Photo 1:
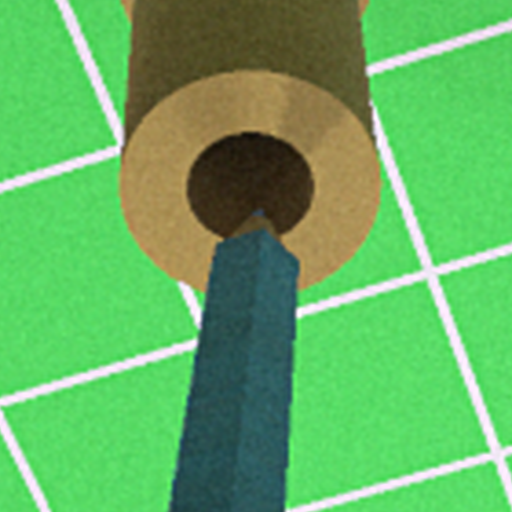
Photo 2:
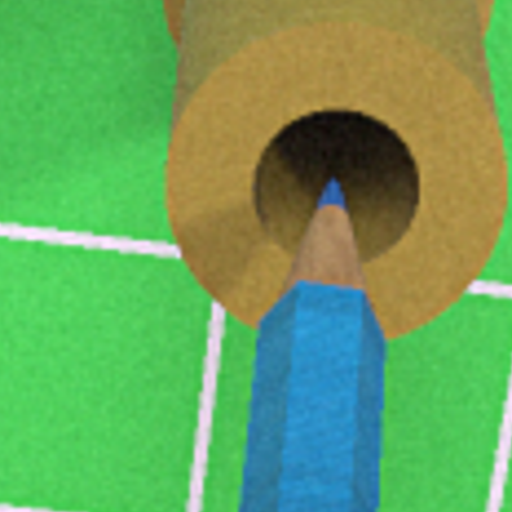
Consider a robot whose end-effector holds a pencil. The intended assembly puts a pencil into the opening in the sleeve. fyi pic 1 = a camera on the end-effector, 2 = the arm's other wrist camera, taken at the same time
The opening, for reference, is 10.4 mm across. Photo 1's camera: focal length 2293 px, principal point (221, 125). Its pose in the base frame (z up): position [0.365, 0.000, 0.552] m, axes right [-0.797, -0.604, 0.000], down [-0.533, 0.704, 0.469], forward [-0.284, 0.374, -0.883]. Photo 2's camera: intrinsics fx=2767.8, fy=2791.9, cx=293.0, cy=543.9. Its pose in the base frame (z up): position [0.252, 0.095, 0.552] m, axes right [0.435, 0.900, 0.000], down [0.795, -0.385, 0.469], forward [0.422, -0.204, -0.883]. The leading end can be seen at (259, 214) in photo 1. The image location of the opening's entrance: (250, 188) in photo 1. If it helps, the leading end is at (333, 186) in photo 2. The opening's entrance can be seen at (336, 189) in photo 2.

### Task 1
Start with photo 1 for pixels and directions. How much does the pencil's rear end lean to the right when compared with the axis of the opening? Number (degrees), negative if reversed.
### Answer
-3
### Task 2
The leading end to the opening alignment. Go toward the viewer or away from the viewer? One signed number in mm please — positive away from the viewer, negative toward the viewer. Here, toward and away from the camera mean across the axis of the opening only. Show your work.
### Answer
Photo 1: leading end at (259, 214), opening at (250, 188)
Photo 2: leading end at (333, 186), opening at (336, 189)
Let g be the gap along the axis, d the offset away from photo 1's camera, and s the offset to the right in photo 1
s ≈ 0.7 mm
In photo 1 it looks 2.1 mm out along the axis: 0.49 g + 0.87 d = 2.1
In photo 2 it looks -0.2 mm out along the axis: 0.35 g - 0.83 d - 0.44 s = -0.2
Solving: g = 2.6 mm, d = 1.0 mm
Answer: -1.0
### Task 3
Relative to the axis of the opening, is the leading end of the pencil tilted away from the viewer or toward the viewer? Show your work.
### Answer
If it were straight, the pencil would be seen about 30° from end-on
It's seen about 18° from end-on
Its rear end leans 30 - 18 = 12° toward the viewer, so its leading end points away from the viewer
Answer: away
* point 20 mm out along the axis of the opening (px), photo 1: (253, 323)
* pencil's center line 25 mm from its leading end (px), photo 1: (247, 323)
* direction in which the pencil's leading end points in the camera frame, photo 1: [0.05, -0.26, 0.96]
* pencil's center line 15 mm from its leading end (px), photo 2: (322, 334)
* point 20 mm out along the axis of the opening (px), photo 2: (341, 320)
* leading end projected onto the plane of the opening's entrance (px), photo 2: (332, 171)
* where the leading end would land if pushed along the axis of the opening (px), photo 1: (259, 198)
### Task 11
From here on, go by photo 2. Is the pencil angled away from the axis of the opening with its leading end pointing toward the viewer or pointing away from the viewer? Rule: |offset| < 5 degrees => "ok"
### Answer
toward
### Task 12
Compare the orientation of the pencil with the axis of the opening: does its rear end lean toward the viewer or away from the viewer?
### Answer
away
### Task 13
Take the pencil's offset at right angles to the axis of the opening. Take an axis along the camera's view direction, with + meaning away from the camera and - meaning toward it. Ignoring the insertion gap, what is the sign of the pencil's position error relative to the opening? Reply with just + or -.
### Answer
-
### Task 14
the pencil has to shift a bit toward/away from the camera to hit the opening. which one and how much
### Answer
away, 1.2 mm
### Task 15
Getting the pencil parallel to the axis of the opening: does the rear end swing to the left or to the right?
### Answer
right
